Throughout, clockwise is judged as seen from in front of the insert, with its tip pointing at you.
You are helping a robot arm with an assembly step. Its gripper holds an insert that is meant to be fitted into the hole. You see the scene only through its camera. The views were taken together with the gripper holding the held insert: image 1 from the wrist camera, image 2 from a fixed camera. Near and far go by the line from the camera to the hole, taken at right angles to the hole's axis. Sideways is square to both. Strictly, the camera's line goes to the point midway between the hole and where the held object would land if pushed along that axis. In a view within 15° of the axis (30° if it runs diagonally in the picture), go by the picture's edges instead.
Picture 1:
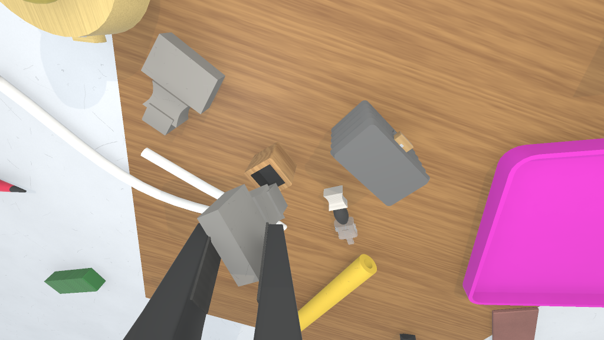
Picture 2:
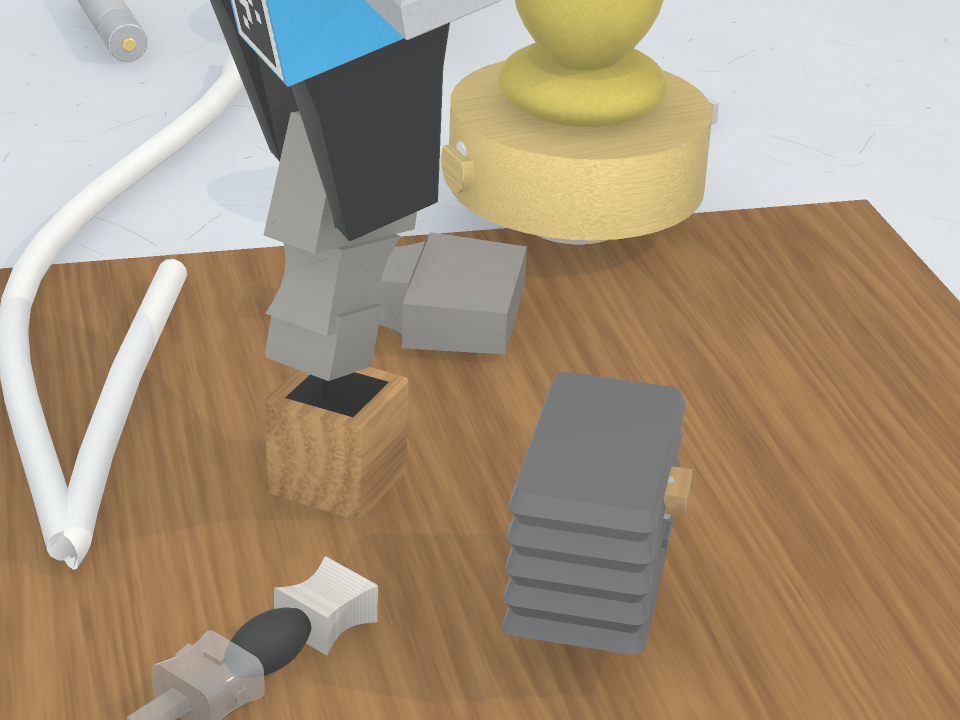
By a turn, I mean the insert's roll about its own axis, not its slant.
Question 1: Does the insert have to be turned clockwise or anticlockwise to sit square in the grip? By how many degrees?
anticlockwise, 27.3°
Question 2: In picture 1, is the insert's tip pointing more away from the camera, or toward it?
away
